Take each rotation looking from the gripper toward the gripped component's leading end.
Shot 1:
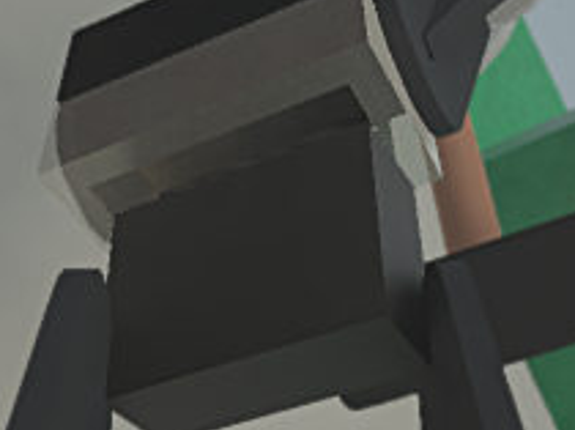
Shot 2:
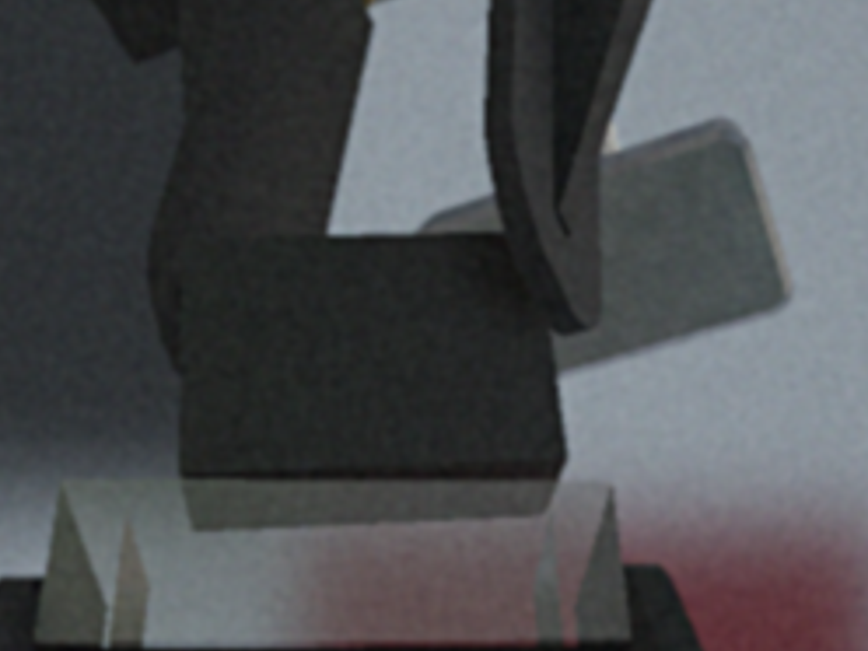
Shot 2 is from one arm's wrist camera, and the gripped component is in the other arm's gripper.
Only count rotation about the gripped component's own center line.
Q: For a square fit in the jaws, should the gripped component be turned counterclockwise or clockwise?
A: clockwise
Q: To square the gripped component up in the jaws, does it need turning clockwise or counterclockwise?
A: clockwise
